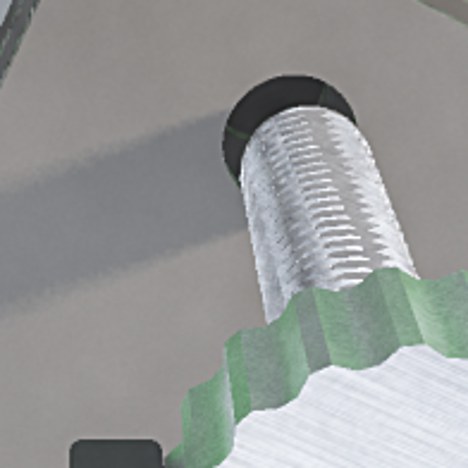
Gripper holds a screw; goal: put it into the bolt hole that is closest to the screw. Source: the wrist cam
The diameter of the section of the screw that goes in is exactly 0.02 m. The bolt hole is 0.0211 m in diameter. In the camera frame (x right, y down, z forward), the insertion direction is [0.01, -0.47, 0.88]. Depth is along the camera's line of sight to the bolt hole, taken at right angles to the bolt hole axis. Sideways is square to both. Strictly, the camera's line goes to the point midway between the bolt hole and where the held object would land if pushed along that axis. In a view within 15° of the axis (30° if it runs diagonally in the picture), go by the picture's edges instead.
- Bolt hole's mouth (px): (290, 141)
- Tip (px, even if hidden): (304, 165)
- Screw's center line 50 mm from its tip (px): (345, 309)
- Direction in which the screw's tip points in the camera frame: [0.03, -0.53, 0.85]
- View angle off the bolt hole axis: 18°
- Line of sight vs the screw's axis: 22°
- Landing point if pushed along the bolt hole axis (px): (298, 150)
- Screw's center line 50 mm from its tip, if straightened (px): (352, 287)
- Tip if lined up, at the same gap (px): (295, 156)

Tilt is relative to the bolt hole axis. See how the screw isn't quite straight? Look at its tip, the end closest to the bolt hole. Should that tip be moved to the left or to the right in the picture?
Left

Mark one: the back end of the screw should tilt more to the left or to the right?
right

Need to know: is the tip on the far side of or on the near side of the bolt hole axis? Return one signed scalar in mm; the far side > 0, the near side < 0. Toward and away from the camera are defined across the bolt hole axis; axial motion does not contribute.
1.9

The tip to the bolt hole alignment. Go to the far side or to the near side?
Near side

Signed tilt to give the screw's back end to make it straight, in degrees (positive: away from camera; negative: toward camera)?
-3°

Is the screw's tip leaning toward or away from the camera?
It's leaning toward the camera.
